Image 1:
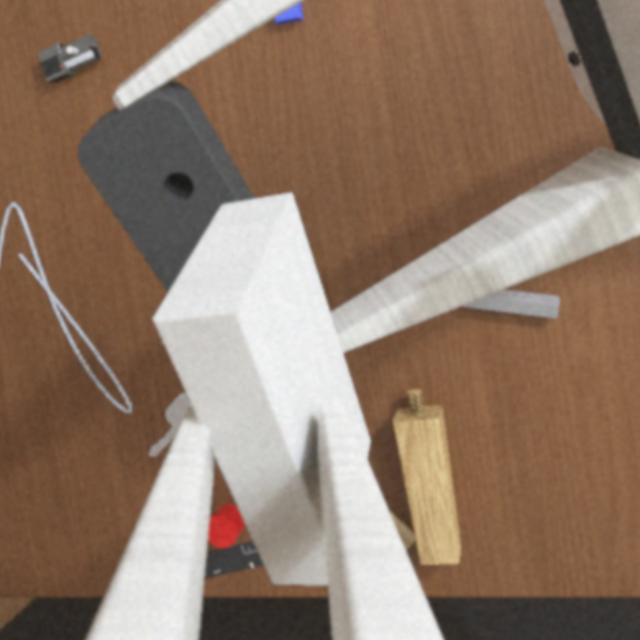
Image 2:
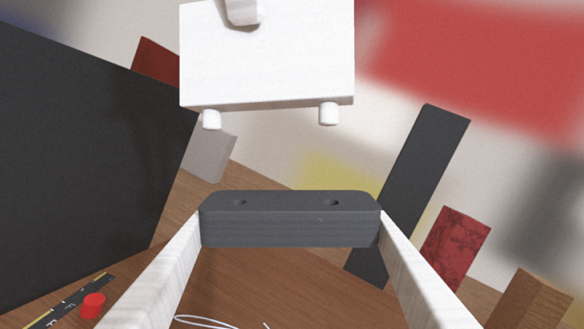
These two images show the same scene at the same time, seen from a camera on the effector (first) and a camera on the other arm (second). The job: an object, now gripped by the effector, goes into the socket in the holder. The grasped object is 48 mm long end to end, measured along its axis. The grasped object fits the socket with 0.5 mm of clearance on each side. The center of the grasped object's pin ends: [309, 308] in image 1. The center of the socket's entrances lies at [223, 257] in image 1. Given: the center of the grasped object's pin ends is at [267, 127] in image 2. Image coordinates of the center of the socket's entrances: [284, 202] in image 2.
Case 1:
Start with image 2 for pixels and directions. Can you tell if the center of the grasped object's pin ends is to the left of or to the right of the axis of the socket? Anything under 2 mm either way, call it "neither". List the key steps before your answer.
Leading end at [267, 127], socket at [284, 202]
Gap along the axis ≈ 39.4 mm
Pushed straight in, it lands at [269, 222]
Its miss has a component of 15.2 px to the left
Scale that way ≈ 2.17 px/mm
Offset = 15.2 / 2.17 = 7.0 mm
Answer: left

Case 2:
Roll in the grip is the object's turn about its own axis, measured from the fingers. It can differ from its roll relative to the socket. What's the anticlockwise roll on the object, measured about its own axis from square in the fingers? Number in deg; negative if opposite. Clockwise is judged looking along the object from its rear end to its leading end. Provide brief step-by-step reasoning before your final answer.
Across its leading end, its midline runs from [203, 130] to [338, 124]
Square in the fingers, that would run from [216, 132] to [333, 121]
So it's rolled about 17° anticlockwise
Answer: 17

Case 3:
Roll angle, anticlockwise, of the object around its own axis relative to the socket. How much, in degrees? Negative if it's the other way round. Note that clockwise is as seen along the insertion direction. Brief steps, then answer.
Across its leading end, its midline runs from [203, 130] to [338, 124]
Matched to the socket, that would run from [197, 128] to [337, 127]
So it's rolled about 12° clockwise
Answer: -12

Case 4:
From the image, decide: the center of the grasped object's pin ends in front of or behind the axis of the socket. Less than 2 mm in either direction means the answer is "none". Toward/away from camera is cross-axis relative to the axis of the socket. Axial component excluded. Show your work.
Image 2: leading end at [267, 127], socket at [284, 202]
Image 1: leading end at [309, 308], socket at [223, 257]
Let g be the gap along the axis, d the offset away from image 2's camera, and s the offset to the right in image 2
s ≈ -7.0 mm
In image 2 it looks 28.5 mm out along the axis: 0.93 g + 0.36 d + 0.01 s = 28.5
In image 1 it looks 21.4 mm across the axis (right is positive): -0.71 d - 0.7 s = 21.4
Solving: g = 39.7 mm, d = -23.2 mm
Answer: in front

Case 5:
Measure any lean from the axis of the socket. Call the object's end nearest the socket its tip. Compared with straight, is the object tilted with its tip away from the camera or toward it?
It's tilted with its tip toward the camera.

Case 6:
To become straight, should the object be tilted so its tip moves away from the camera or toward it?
It should be tilted so its tip moves away from the camera.
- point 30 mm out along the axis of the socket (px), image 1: [212, 311]
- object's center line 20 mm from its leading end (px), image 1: [290, 364]
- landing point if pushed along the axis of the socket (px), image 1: [308, 237]

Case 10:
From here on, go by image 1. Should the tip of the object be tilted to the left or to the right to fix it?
The tip should be tilted to the left.

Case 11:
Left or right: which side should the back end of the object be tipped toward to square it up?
Right
